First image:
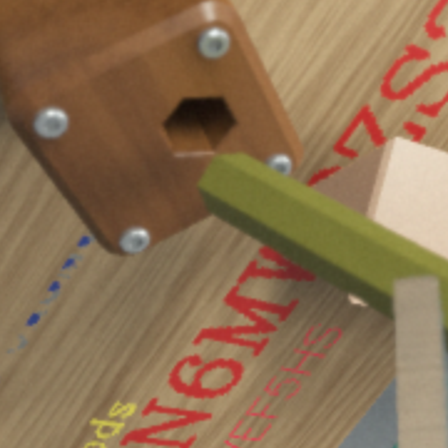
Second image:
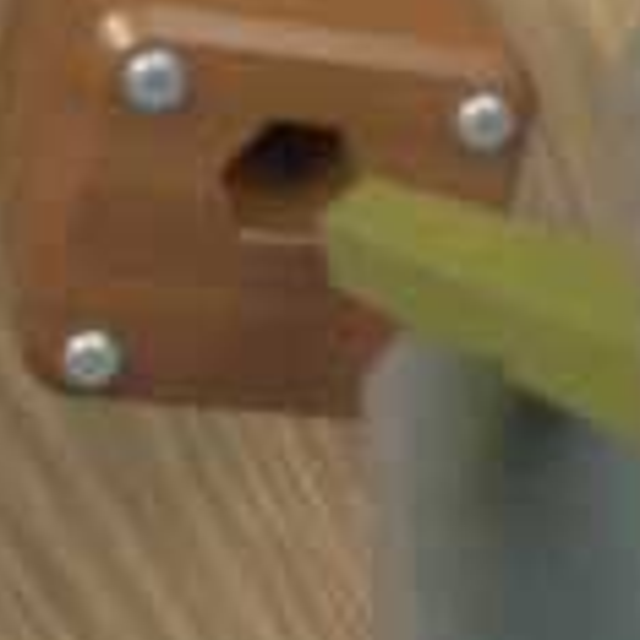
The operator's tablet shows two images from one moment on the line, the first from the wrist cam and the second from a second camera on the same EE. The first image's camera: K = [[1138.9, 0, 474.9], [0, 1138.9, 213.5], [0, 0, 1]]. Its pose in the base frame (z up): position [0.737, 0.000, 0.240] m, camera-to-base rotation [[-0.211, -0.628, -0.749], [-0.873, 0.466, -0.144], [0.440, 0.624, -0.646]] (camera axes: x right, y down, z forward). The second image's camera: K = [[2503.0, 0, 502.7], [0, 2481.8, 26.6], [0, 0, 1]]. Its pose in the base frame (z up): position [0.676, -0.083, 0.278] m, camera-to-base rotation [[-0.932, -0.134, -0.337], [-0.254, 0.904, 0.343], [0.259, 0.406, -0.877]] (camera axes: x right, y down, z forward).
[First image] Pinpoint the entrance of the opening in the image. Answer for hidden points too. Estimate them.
(199, 126)

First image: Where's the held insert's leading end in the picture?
(225, 182)

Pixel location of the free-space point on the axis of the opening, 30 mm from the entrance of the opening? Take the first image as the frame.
(259, 248)

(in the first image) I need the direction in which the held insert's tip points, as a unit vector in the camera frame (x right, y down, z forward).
[-0.73, -0.35, 0.59]

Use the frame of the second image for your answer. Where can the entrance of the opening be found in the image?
(292, 182)

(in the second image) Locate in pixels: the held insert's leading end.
(379, 239)

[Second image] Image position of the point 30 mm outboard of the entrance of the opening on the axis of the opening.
(368, 369)

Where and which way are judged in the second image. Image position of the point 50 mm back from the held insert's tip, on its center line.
(560, 312)

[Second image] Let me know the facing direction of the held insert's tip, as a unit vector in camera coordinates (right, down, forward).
[-0.27, -0.01, 0.96]

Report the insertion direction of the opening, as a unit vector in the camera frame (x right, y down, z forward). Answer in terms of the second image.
[-0.26, -0.41, 0.88]

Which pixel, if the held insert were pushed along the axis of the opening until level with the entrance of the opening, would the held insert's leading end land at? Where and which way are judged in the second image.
(359, 194)

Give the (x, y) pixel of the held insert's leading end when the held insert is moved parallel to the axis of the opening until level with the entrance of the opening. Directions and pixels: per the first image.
(211, 153)

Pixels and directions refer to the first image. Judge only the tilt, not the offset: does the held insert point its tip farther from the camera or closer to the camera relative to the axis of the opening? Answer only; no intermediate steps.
farther

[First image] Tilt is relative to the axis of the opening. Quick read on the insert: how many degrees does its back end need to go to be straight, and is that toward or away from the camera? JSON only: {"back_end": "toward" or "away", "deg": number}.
{"back_end": "away", "deg": 5}

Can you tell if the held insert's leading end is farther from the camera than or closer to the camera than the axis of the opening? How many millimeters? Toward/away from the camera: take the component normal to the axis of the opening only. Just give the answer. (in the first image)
farther, 6.0 mm

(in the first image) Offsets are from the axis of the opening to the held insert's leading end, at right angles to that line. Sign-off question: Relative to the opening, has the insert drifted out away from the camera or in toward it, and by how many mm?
Out away from the camera, 6.0 mm

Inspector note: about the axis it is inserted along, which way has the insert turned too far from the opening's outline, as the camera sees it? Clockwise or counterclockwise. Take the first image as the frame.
clockwise

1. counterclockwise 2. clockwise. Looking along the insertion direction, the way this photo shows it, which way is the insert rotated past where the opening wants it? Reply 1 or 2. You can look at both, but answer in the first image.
2

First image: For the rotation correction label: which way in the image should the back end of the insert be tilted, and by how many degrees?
Left, 23°

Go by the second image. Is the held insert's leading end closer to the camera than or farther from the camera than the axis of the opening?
farther

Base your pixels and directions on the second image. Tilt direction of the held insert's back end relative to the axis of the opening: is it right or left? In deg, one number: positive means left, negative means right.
-9

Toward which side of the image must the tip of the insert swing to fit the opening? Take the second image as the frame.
Right
